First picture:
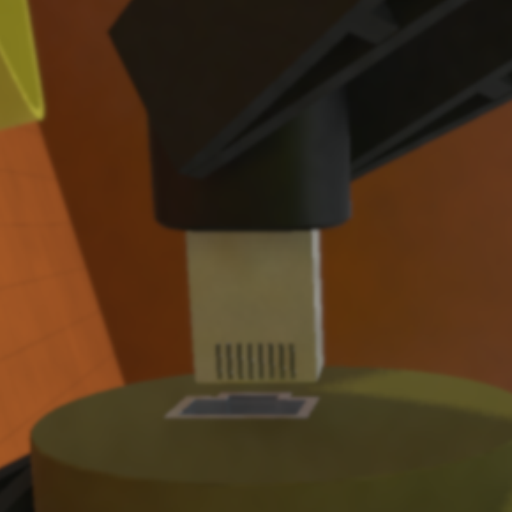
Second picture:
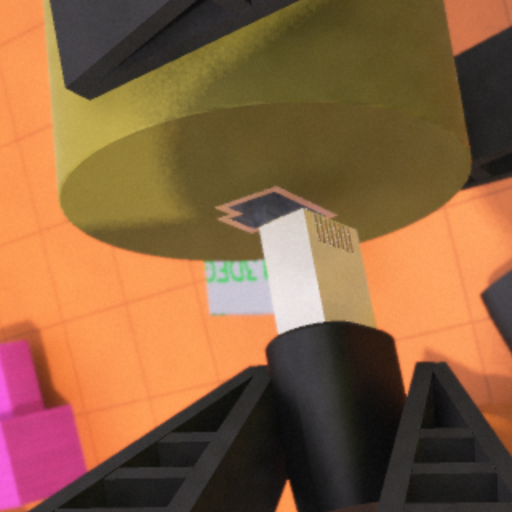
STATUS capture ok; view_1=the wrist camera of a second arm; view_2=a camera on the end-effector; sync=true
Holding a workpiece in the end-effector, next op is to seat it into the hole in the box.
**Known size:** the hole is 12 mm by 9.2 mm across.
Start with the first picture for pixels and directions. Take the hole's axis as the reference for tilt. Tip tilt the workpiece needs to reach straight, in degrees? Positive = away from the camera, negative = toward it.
-4°
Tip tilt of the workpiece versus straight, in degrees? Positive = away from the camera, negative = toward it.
+4°
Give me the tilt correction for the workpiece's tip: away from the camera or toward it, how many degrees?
Toward the camera, 4°
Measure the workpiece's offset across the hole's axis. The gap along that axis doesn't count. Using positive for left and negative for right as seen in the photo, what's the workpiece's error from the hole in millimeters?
-1.8 mm
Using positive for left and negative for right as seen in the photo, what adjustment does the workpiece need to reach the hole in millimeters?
+1.8 mm
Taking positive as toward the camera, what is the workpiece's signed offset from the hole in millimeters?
+6.4 mm
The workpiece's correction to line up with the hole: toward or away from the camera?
Away
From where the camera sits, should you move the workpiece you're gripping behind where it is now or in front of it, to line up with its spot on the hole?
Behind
